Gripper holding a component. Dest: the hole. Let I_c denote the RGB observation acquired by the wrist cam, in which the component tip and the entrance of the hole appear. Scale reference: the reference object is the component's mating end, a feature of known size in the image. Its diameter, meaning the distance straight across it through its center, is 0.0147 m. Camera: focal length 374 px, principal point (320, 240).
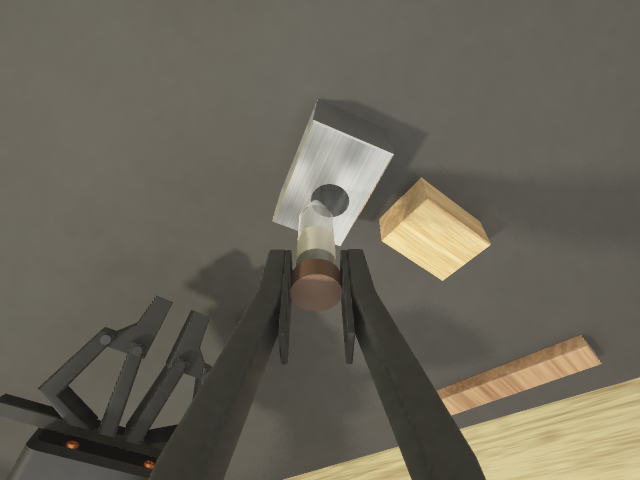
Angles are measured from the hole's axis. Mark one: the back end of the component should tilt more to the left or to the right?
left
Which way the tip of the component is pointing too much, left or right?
It points too much to the left.
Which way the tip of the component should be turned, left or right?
It should be turned to the right.
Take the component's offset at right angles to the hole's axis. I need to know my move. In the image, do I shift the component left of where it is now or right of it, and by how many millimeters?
Right of it, 6 mm
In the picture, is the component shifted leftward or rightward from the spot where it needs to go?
It's shifted leftward.
